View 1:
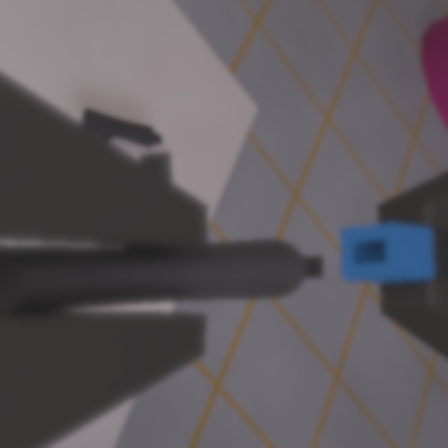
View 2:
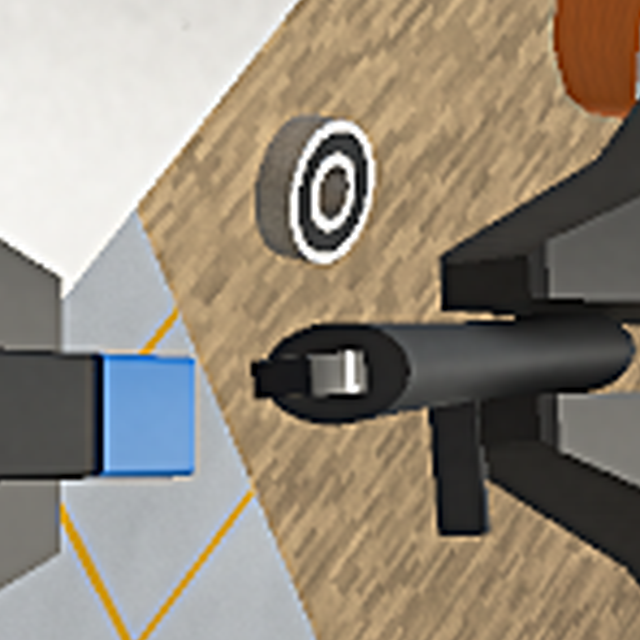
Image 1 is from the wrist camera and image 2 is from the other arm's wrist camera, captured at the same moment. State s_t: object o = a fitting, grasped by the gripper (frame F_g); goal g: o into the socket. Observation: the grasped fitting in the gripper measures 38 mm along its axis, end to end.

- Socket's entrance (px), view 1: [369, 252]
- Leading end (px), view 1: [309, 266]
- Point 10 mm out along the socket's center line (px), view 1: [315, 247]
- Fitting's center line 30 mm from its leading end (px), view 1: [68, 277]
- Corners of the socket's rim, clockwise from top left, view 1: [353, 242], [385, 239], [386, 262], [354, 264]
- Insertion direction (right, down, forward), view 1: [0.64, 0.03, 0.77]
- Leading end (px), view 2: [280, 378]
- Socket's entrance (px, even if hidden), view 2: [134, 416]
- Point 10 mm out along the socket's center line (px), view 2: [254, 417]
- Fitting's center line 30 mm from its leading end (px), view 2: [519, 357]
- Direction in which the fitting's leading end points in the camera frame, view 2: [-0.59, 0.05, -0.80]
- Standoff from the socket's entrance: 12 mm
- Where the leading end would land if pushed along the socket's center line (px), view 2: [141, 373]
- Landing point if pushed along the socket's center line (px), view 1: [373, 271]
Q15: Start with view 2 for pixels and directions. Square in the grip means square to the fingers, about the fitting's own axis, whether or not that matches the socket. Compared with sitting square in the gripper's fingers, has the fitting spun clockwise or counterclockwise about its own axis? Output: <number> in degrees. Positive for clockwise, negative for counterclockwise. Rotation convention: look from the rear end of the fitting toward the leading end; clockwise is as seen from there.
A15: -1
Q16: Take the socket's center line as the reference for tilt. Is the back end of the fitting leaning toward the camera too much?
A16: No
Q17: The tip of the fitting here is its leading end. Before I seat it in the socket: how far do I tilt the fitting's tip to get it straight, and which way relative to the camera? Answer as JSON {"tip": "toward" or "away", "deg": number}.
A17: {"tip": "away", "deg": 5}
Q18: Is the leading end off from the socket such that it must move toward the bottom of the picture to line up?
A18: Yes
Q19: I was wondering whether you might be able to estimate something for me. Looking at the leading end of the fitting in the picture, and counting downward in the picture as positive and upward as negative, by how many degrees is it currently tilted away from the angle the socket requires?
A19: +3°
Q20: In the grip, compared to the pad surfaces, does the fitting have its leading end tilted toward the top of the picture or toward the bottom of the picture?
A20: Down
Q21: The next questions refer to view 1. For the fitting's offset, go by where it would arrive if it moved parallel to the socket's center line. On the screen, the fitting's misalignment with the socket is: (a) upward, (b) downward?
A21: (b) downward
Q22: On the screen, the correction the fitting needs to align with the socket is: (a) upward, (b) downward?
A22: (a) upward
